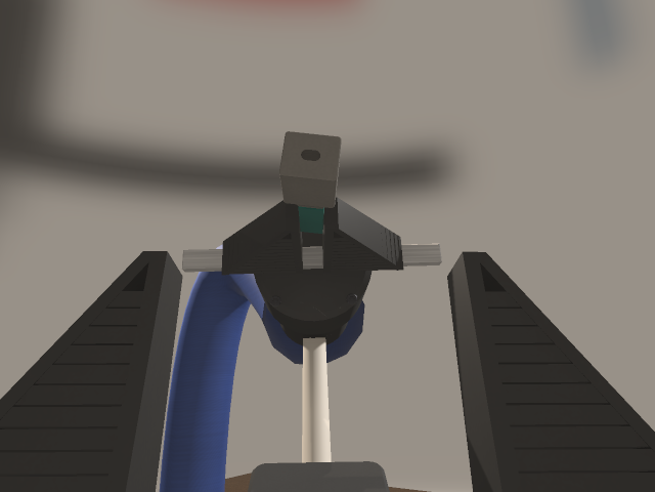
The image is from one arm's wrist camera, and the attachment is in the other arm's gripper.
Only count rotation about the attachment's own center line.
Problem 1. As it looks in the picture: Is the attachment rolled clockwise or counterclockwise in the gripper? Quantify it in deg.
Clockwise, 8°
